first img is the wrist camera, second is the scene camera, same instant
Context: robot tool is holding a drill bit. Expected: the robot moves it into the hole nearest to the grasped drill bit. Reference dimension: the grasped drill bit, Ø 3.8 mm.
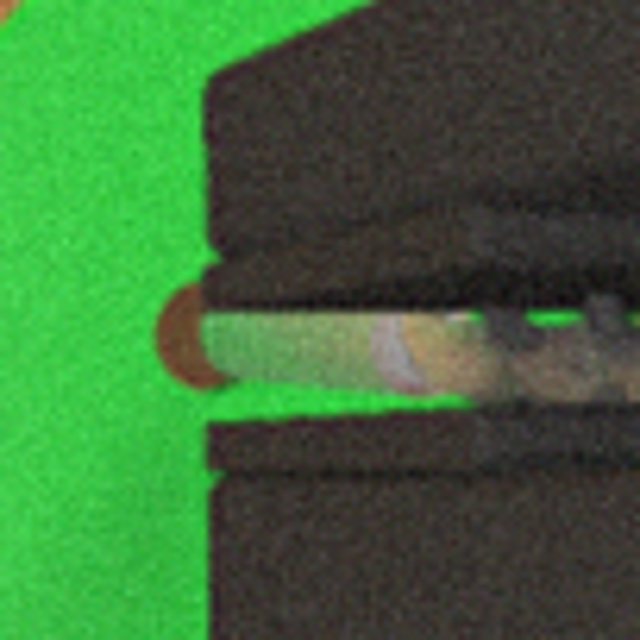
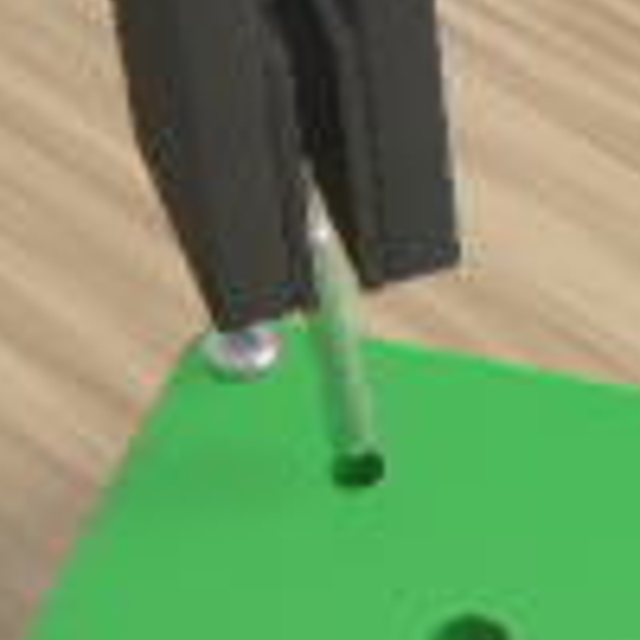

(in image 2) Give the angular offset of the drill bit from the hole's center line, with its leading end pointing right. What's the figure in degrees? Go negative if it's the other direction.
2
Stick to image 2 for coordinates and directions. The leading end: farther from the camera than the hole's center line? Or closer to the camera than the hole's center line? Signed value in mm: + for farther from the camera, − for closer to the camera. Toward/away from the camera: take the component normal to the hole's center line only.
-0.6
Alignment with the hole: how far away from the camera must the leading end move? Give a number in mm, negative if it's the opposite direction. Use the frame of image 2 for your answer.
0.6
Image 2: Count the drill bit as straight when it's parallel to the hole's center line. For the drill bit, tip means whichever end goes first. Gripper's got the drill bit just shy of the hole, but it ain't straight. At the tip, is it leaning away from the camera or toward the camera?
Away
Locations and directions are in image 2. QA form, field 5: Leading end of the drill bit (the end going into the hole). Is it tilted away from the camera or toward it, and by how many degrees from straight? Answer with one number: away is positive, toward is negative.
2°
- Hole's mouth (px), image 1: (210, 335)
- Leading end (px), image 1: (243, 333)
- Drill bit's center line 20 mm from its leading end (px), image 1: (374, 341)
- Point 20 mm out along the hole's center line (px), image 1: (322, 323)
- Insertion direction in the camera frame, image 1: [-0.31, 0.02, 0.95]
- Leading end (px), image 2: (353, 443)
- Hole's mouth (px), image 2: (355, 469)
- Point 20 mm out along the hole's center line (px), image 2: (328, 303)
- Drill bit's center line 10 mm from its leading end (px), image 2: (335, 364)
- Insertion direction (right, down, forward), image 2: [-0.01, 0.72, 0.69]
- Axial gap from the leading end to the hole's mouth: 3.8 mm
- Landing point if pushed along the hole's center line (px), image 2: (358, 473)
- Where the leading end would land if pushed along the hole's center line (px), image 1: (223, 335)
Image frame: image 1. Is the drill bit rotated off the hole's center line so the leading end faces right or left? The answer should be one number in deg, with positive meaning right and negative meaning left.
-1
